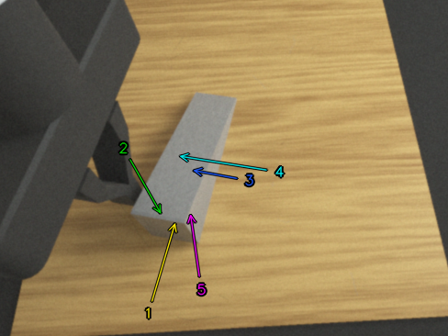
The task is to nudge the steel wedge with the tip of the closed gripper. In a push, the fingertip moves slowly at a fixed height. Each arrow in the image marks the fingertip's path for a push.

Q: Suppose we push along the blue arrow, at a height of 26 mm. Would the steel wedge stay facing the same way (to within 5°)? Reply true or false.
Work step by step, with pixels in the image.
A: The push goes from (236, 178) to (194, 170).
In the image, it goes mostly left.
The center of mass is at (187, 174). Projected to the push's height, it's at (183, 168).
The push's line passes through the center of mass.
Pushing left, through the center of mass, slides it with almost no turn.
Answer: true
